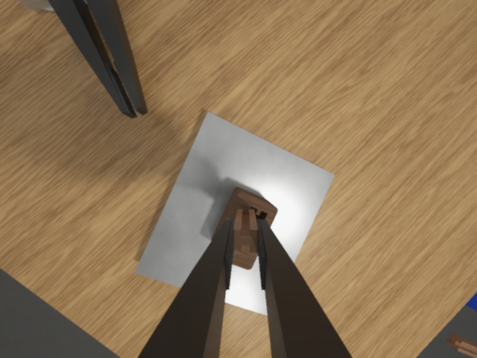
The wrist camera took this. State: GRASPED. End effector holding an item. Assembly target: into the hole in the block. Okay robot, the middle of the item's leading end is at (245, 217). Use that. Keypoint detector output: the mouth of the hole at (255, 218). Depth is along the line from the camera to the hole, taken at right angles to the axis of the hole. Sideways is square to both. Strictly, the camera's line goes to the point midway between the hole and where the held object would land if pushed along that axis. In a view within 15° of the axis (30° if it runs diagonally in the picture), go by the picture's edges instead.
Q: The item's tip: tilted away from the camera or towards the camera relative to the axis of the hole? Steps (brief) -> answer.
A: Tip at (245, 217)
50 mm back along its center line: (245, 237)
If it were straight, that would be at (258, 242)
The difference has a component of 9.9 px towards the camera
At about 1.52 px/mm, that's 9.9 / 1.52 = 6.5 mm
Its rear end leans asin(6.5 / 50) = 7° that way, so its tip points away from the camera
Final answer: away
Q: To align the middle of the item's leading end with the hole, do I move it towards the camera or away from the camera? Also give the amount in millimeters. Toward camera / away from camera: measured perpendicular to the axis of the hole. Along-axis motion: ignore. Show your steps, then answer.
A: Tip at (245, 217), hole at (255, 218)
Gap along the axis ≈ 2.5 mm
Pushed straight in, it lands at (245, 216)
Its miss has a component of 6.9 px towards the camera
Scale that way ≈ 1.08 px/mm
Offset = 6.9 / 1.08 = 6.4 mm
Final answer: away, 6.4 mm
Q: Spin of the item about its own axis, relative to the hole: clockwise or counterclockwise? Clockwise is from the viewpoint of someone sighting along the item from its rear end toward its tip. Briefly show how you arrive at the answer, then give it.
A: Across its tip, its midline runs from (238, 217) to (253, 217)
Matched to the hole, that would run from (238, 214) to (252, 220)
So it's rolled about 25° counterclockwise
Final answer: counterclockwise
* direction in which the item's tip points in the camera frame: [0.00, -0.02, 1.00]
